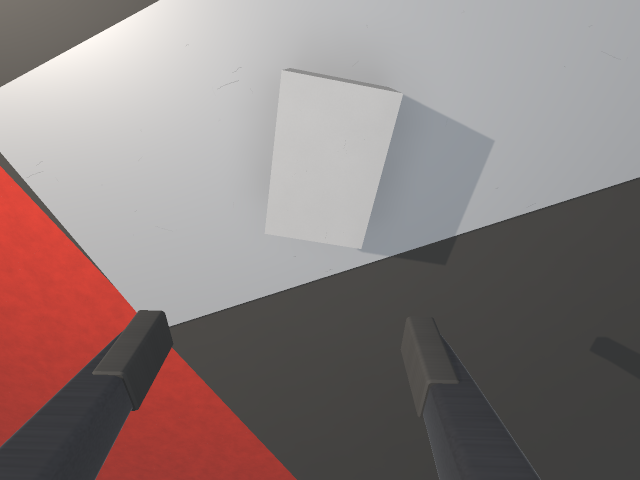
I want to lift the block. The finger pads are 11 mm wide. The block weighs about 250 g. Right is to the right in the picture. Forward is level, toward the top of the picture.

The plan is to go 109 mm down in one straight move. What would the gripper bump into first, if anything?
Nothing
